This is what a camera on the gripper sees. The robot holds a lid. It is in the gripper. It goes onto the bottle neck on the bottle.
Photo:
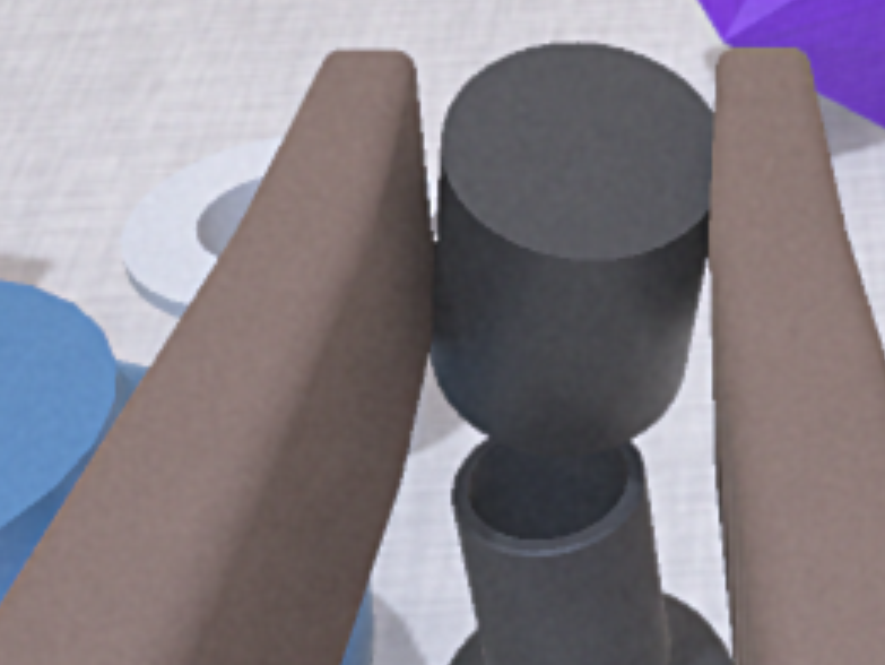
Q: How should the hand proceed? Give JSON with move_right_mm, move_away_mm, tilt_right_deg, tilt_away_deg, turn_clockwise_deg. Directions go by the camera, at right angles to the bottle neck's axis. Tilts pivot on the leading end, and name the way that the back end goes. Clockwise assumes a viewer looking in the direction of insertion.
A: {"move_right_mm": -2.2, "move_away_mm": -8.6, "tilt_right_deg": -9, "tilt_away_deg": 14, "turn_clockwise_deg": 0}
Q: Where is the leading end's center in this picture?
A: [559, 349]
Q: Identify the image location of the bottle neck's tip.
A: [548, 480]
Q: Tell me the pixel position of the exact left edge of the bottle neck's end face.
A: [450, 498]
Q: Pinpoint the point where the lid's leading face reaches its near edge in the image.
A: [572, 458]
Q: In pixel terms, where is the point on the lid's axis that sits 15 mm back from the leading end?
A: [575, 216]
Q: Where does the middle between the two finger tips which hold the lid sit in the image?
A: [573, 187]
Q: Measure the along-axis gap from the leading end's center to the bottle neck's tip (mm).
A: 3.9
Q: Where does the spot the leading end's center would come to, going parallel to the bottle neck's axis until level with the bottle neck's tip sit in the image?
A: [565, 390]
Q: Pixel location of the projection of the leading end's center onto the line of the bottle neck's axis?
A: [541, 439]
